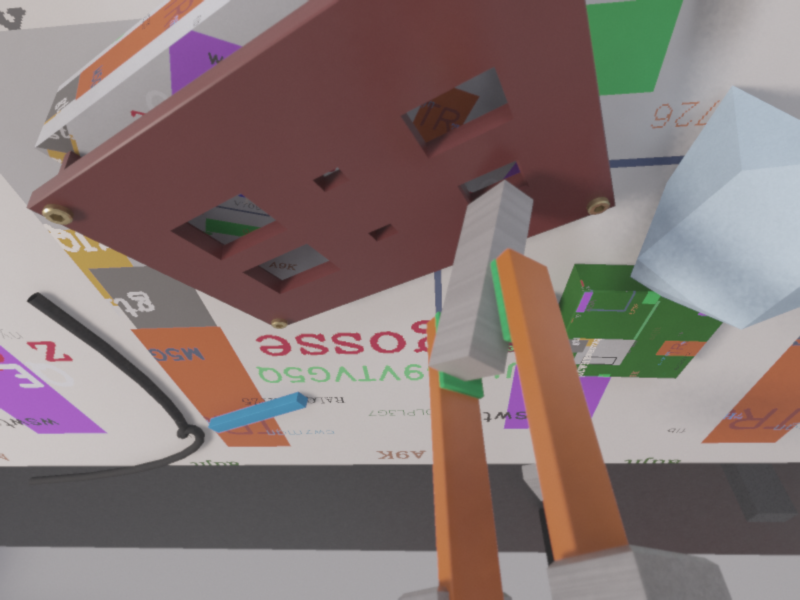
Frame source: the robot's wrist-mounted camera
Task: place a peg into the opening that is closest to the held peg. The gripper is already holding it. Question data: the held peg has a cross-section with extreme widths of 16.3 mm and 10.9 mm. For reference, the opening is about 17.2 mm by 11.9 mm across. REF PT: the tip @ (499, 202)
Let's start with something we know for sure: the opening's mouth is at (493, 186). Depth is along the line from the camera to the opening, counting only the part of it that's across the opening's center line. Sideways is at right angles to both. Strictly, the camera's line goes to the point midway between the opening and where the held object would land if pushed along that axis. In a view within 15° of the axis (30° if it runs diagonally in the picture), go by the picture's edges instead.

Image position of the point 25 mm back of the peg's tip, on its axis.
(484, 273)
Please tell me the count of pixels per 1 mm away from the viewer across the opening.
2.2
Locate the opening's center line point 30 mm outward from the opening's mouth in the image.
(516, 270)
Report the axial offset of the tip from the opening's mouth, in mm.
6.4
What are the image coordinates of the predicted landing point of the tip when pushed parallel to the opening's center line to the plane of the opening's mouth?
(494, 186)
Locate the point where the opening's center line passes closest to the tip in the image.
(498, 202)
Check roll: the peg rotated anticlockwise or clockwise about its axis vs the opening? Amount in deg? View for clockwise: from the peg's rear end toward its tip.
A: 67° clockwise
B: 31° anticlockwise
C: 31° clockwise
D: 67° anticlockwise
B
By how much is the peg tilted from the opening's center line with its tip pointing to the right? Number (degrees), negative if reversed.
20
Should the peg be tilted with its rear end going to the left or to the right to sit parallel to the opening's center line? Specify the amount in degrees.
20° right
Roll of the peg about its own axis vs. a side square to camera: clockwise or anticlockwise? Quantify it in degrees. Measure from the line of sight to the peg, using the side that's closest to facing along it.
35° clockwise
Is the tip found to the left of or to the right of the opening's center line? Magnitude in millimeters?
0.3 mm right
